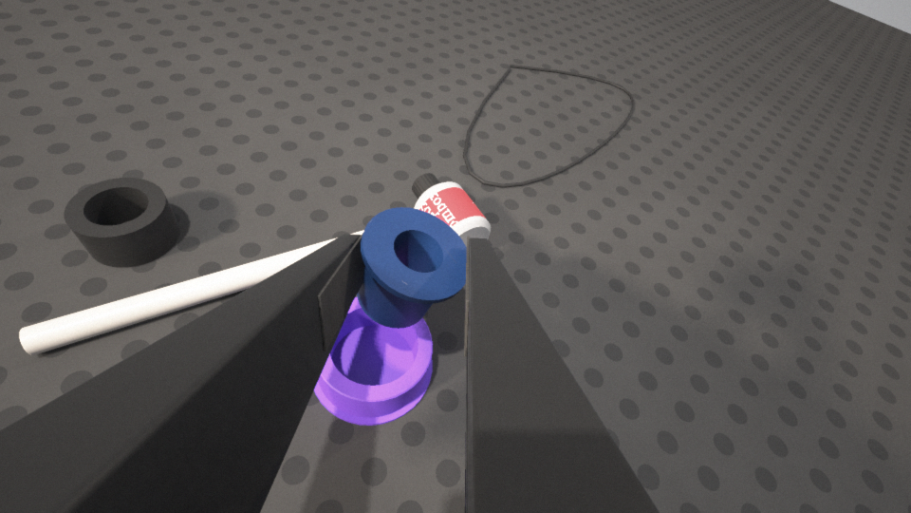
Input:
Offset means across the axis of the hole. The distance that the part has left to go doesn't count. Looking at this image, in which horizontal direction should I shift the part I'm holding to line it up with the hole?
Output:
To the left.
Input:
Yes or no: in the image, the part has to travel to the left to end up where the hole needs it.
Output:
Yes
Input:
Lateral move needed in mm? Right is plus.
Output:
-4 mm
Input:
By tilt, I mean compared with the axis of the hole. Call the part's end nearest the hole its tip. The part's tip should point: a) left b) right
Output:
b
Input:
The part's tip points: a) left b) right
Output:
a
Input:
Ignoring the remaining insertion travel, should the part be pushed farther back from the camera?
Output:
No.
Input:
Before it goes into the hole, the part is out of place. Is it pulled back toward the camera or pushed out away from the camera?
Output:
Pushed out
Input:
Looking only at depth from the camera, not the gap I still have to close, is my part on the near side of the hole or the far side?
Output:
It's on the far side.
